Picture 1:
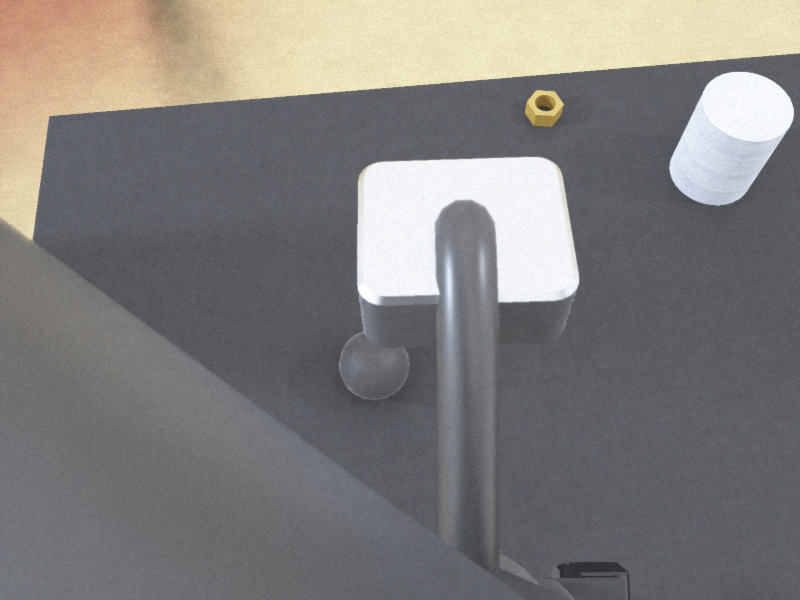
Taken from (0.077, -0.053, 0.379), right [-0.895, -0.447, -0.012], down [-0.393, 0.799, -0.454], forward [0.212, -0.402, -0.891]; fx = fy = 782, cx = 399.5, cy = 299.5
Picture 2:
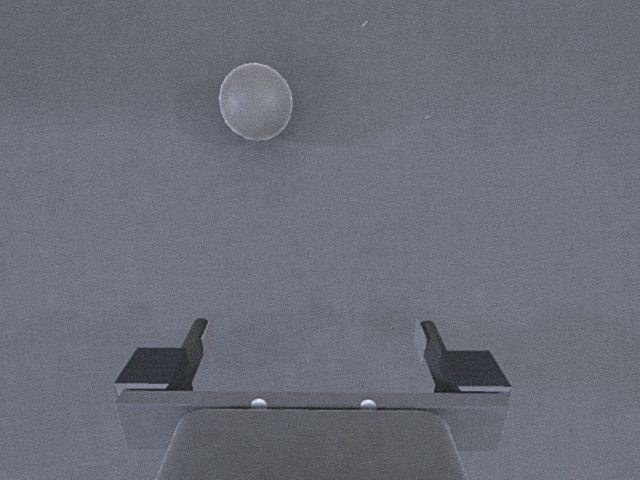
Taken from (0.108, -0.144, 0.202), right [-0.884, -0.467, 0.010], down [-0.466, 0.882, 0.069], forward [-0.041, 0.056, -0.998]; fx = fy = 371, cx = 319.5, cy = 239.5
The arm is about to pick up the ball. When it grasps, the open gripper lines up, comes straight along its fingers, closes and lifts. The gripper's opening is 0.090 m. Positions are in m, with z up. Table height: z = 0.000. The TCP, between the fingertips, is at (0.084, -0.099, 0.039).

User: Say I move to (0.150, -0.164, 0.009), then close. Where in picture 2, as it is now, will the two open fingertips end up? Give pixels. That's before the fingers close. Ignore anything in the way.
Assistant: (173, 140) and (349, 142)

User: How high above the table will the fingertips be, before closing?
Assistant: 0.009 m

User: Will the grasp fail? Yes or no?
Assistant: Yes
